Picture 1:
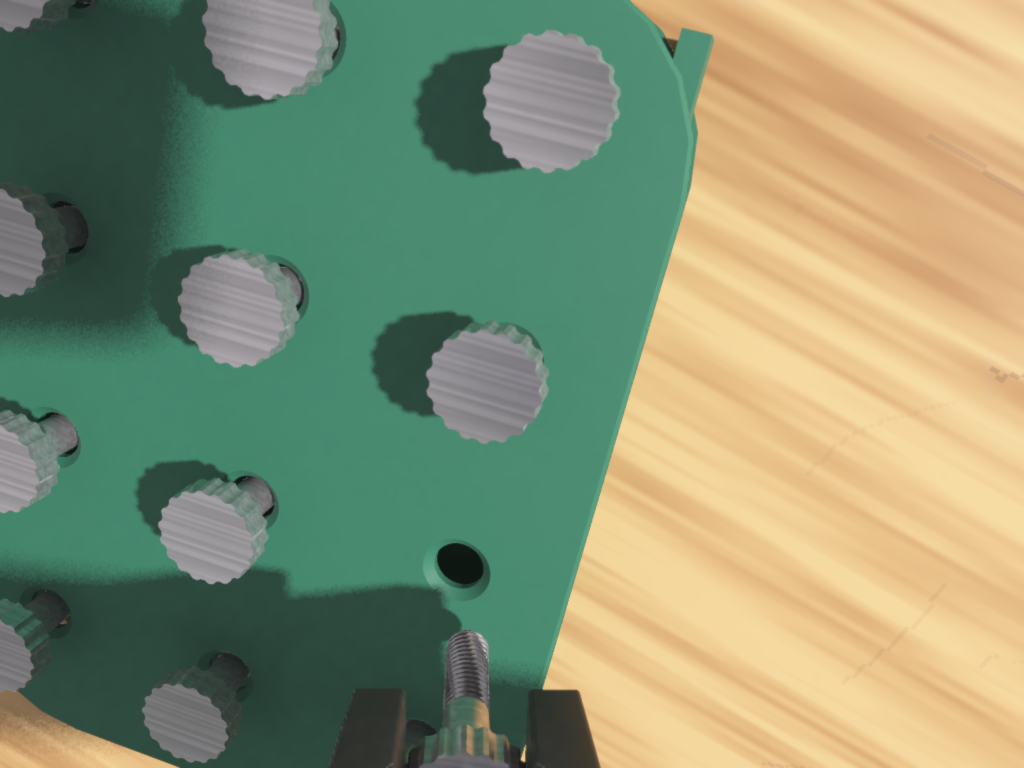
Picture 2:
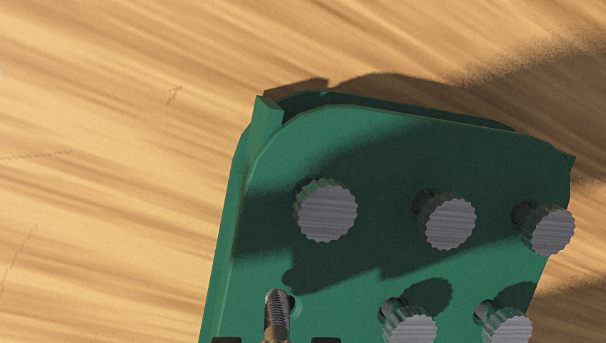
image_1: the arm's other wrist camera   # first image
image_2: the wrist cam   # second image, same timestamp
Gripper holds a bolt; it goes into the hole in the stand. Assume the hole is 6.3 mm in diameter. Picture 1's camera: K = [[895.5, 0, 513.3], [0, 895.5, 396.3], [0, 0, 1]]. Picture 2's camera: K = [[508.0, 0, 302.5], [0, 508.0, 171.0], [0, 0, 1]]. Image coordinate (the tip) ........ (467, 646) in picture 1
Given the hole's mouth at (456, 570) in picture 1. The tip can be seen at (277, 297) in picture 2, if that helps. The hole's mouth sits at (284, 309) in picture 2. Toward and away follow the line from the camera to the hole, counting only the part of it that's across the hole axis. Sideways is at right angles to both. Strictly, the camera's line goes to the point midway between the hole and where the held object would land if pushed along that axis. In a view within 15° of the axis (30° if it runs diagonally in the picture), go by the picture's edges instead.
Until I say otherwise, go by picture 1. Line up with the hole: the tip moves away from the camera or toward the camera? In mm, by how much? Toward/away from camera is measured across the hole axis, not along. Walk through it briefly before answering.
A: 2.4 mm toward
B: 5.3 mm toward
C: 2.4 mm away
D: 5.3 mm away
Picture 1: tip at (467, 646), hole at (456, 570)
Picture 2: tip at (277, 297), hole at (284, 309)
Let g be the gap along the axis, d the offset away from picture 1's camera, and s the offset to the right in picture 1
s ≈ 5.3 mm
In picture 1 it looks 7.0 mm out along the axis: 0.56 g + 0.83 d - 0.04 s = 7.0
In picture 2 it looks -2.7 mm out along the axis: 0.63 g - 0.57 d - 0.53 s = -2.7
Solving: g = 5.0 mm, d = 5.3 mm
Answer: B
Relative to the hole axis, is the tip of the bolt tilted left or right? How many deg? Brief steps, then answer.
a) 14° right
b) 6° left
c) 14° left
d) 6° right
Tip at (467, 646)
10 mm back along its center line: (466, 703)
If it were straight, that would be at (442, 700)
The difference has a component of 22.6 px right
At about 9.35 px/mm, that's 22.6 / 9.35 = 2.4 mm
Its back end leans asin(2.4 / 10) = 14° that way, so its tip points left
Answer: c
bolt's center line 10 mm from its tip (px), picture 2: (276, 328)
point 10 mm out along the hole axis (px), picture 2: (296, 338)
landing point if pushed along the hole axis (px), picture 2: (271, 284)
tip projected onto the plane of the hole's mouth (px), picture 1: (478, 623)
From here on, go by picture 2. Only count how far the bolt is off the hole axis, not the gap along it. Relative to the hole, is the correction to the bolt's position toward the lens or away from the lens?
Away from the lens
